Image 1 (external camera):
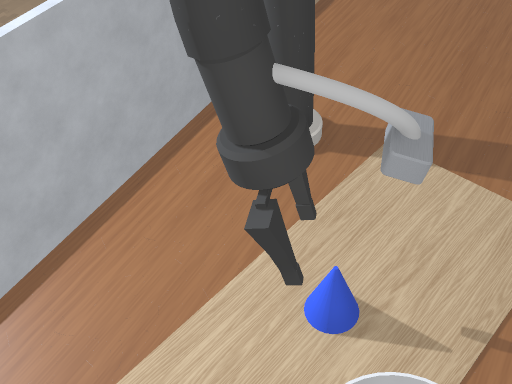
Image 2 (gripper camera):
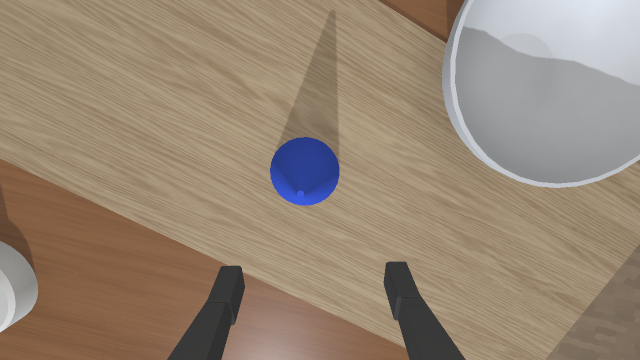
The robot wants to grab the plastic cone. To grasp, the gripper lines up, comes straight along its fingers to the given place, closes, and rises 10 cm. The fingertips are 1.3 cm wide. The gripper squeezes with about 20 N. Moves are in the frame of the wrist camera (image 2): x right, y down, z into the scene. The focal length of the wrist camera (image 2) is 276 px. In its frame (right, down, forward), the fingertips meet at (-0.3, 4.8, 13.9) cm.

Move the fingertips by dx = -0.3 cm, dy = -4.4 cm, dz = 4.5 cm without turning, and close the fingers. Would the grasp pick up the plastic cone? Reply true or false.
true

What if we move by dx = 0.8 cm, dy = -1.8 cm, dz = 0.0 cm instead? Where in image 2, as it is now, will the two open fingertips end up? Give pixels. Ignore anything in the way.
(258, 240) and (399, 237)

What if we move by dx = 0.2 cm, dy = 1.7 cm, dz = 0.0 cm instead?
(247, 309) and (387, 305)

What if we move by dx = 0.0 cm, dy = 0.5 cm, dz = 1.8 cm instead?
(252, 273) and (376, 270)
